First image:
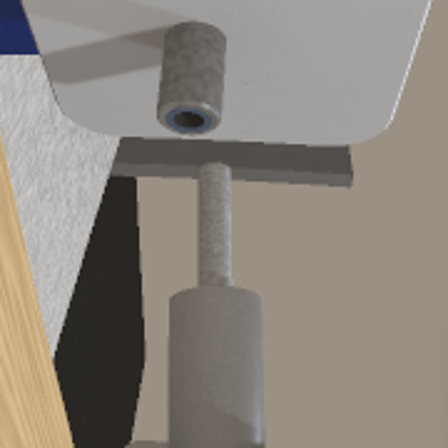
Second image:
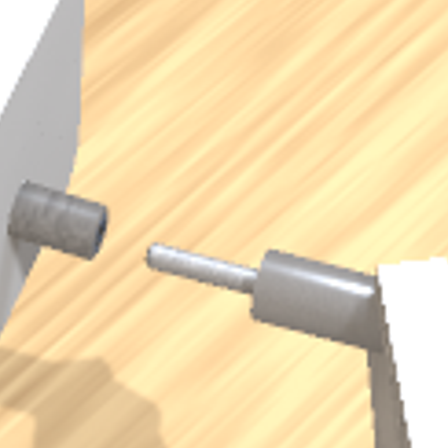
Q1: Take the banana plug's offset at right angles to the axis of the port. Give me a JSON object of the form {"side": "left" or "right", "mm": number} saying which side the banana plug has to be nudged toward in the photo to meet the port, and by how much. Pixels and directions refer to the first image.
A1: {"side": "left", "mm": 3.7}
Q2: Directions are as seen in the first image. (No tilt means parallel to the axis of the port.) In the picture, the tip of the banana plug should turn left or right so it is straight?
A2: right
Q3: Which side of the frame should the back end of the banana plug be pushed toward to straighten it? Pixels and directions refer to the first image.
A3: Left
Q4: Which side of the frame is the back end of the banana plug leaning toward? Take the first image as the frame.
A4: Right
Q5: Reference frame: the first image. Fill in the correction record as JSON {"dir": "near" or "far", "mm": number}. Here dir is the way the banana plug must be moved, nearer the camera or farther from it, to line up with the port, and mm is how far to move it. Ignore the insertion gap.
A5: {"dir": "far", "mm": 4.5}
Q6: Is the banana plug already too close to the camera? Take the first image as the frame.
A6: Yes
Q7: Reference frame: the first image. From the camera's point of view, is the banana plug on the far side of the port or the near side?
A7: The near side
